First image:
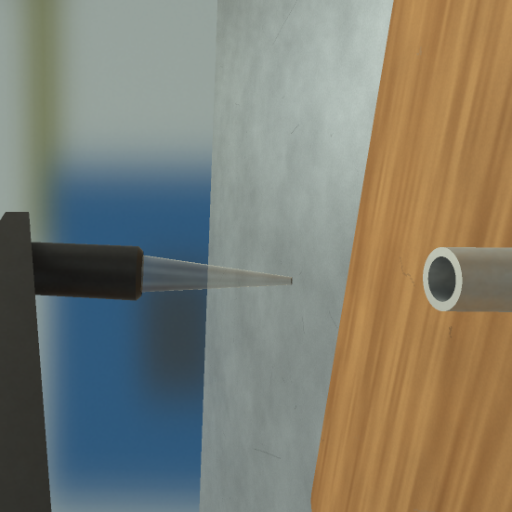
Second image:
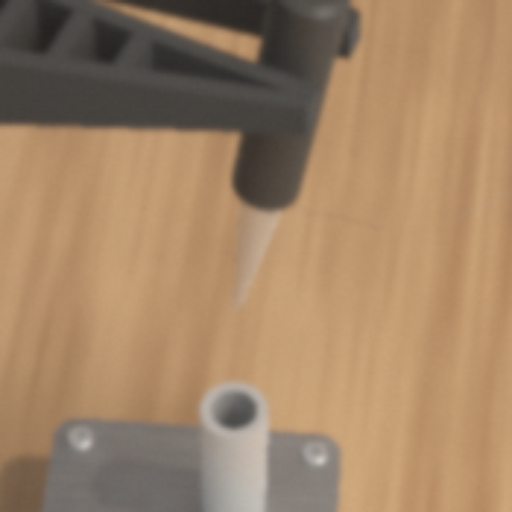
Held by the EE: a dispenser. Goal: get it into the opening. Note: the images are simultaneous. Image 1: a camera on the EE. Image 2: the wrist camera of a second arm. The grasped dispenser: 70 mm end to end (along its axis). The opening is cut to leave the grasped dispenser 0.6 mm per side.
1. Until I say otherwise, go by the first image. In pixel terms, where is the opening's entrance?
(441, 279)
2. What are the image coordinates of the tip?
(291, 280)
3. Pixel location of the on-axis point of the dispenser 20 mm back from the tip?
(187, 275)
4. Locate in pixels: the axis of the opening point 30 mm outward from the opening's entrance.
(284, 277)
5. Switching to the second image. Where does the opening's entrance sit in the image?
(234, 409)
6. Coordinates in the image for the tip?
(236, 306)
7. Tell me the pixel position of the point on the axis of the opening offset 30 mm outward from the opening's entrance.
(234, 303)
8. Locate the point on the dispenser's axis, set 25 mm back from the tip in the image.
(260, 205)
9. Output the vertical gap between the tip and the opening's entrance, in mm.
28.4
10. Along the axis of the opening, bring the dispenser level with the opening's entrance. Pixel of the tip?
(235, 406)
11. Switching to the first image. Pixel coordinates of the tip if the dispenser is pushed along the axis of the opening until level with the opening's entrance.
(440, 282)
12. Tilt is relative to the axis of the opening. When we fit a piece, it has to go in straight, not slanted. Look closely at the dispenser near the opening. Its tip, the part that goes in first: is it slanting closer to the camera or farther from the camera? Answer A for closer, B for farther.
A
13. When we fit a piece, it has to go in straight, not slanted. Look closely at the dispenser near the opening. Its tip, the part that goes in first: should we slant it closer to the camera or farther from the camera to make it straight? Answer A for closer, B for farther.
B
